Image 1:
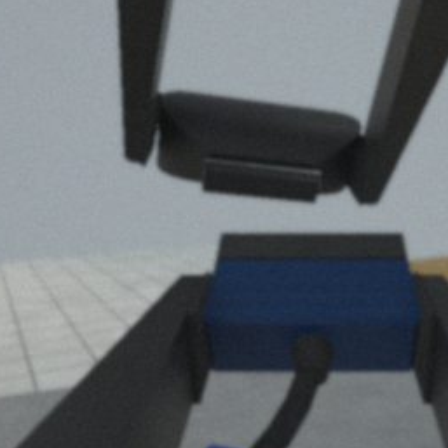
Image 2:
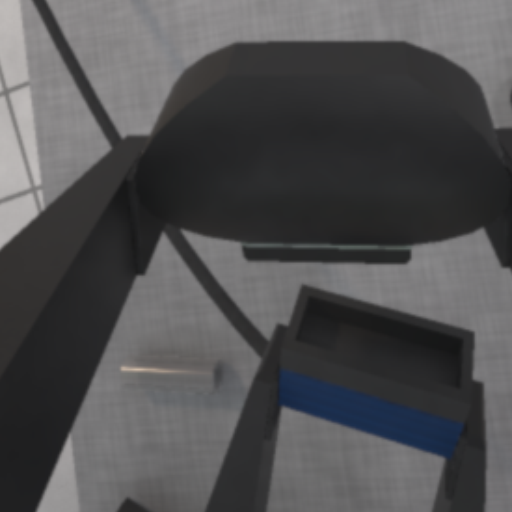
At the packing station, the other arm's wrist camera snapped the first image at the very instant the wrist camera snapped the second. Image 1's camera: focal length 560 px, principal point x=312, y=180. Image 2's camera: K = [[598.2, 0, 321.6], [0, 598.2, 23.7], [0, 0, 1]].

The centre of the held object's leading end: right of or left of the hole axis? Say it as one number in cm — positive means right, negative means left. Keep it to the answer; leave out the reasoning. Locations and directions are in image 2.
-1.29

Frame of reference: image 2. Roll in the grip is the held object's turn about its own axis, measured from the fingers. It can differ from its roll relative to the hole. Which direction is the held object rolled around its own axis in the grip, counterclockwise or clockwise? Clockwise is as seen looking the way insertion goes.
clockwise

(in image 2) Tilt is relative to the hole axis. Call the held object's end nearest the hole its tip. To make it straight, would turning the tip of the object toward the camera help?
No

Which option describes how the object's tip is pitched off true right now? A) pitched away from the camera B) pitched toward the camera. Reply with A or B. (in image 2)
B

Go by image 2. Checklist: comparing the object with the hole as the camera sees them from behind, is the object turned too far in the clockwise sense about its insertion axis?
No

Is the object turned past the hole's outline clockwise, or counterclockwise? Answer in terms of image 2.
counterclockwise

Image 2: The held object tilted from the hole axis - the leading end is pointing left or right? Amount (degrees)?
right, 6.1 degrees
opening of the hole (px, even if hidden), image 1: x=312, y=259
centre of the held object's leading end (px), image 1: x=262, y=187
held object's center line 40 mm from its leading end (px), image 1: x=257, y=119
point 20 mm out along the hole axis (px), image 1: x=312, y=205
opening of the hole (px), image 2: x=380, y=339
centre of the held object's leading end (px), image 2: x=327, y=248
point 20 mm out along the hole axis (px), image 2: x=391, y=281
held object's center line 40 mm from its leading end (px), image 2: x=318, y=71
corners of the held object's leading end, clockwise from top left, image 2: x=253, y=232, x=404, y=235, x=406, y=264, x=248, y=261
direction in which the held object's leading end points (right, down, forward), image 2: [0.04, 0.87, 0.49]
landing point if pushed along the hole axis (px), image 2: x=319, y=327
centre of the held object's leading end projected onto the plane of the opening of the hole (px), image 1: x=253, y=255
